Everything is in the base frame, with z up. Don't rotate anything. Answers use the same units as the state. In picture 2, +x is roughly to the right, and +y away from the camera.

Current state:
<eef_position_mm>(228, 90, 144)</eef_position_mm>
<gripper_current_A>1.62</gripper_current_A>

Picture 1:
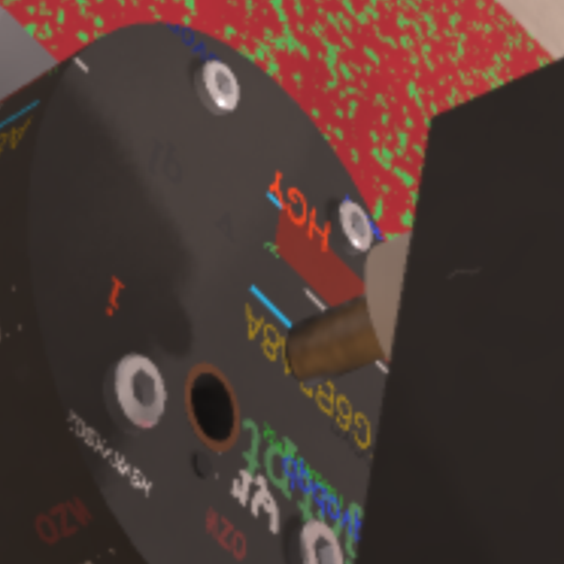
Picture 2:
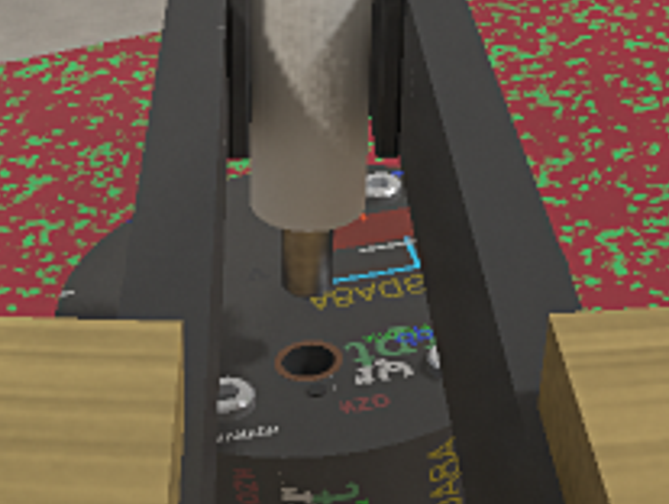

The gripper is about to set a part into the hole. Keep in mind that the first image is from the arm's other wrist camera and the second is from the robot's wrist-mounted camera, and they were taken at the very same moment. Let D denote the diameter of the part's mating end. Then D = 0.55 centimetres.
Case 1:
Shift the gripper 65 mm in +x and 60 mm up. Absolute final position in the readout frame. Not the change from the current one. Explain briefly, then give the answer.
Now at (228, 90, 144)
Move by (65, 0, 60)
x: 228 + 65 = 293
y: 90 + 0 = 90
z: 144 + 60 = 204
Answer: (293, 90, 204)

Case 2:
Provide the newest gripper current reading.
1.62 A
